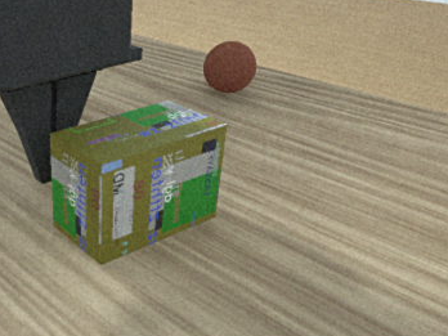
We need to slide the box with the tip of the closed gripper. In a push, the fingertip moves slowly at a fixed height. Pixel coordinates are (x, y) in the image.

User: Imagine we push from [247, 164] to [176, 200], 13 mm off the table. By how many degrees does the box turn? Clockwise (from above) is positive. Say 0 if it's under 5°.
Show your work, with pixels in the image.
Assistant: In the image, it goes mostly left.
The center of mass is at [136, 177]. Projected to the push's height, it's at [135, 198].
The push's line passes below the center of mass.
Pushing left, below the center of mass, turns it clockwise.
Answer: 14
